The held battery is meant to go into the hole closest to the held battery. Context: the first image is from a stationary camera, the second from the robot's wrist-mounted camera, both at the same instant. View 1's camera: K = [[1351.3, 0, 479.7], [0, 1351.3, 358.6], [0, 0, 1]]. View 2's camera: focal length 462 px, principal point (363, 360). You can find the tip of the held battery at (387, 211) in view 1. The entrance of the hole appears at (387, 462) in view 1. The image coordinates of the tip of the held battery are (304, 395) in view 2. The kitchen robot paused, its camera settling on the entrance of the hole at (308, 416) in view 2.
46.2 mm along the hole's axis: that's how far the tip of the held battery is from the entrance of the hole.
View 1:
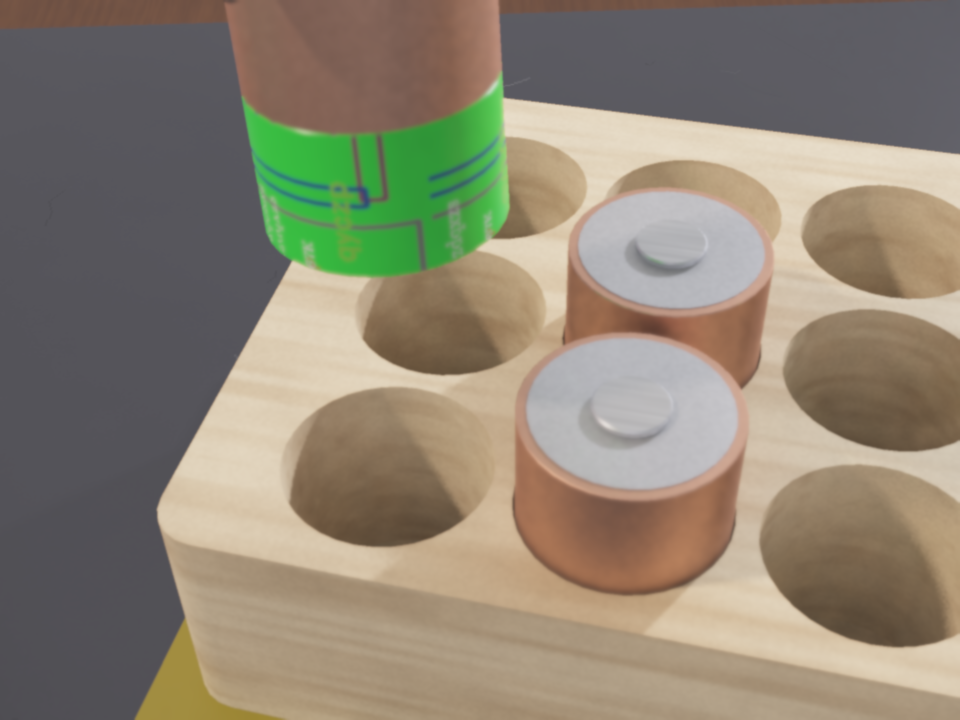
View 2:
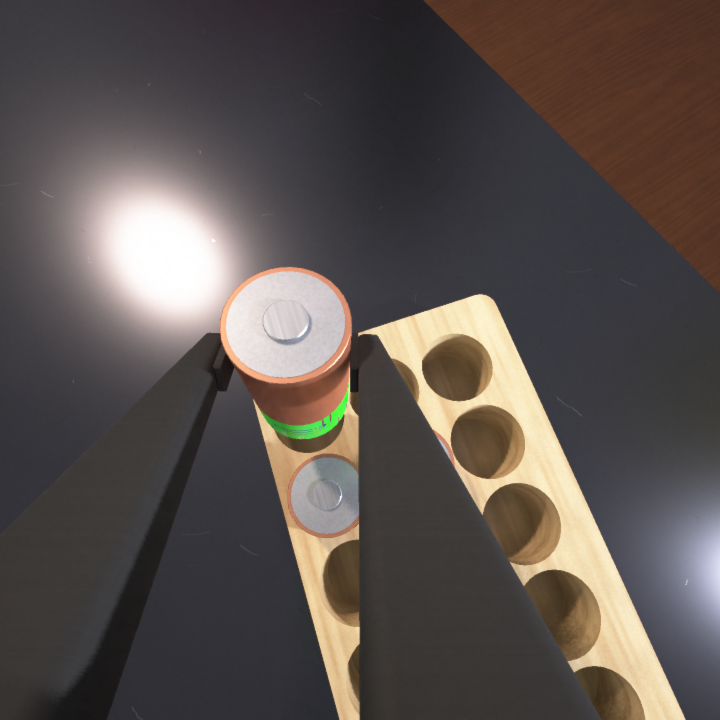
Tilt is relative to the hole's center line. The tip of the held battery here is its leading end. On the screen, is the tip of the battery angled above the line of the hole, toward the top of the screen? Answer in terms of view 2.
No
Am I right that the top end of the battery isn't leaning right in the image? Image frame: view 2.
No
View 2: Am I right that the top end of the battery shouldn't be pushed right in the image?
Yes
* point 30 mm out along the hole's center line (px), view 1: (373, 320)
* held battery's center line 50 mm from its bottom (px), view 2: (290, 340)
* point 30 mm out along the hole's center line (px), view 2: (298, 403)
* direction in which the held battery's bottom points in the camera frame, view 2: [-0.04, 0.37, 0.93]
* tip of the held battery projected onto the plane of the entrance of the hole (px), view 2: (318, 416)
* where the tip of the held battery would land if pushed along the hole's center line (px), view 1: (406, 443)
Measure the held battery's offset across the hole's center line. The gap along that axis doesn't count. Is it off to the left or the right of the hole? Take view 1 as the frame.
right
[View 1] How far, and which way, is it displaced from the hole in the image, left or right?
3.2 mm right
